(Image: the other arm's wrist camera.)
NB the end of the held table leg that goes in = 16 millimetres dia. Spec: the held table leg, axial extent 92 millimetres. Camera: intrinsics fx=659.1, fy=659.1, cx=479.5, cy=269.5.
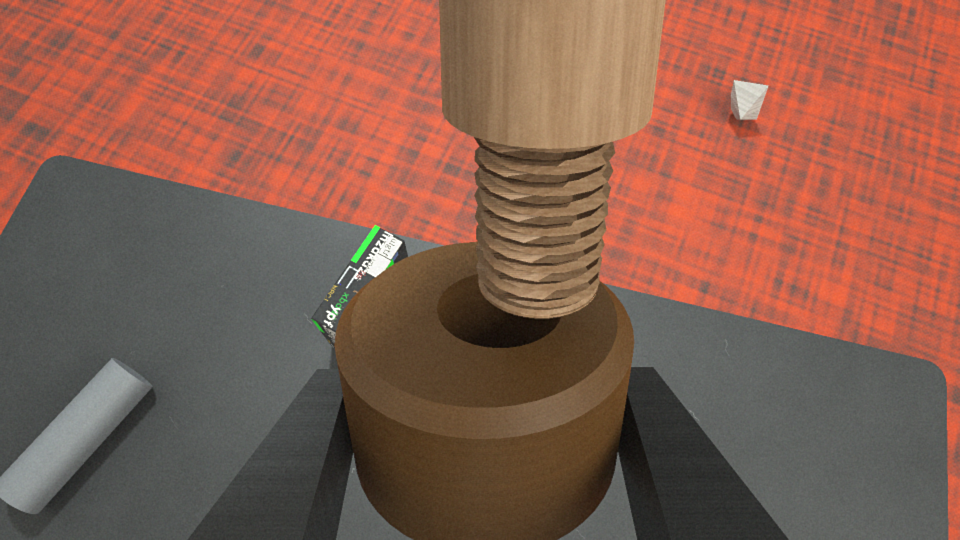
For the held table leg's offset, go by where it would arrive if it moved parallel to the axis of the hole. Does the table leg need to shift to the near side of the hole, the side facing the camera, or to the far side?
far
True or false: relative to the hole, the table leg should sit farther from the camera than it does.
True
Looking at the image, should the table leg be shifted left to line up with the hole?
Yes
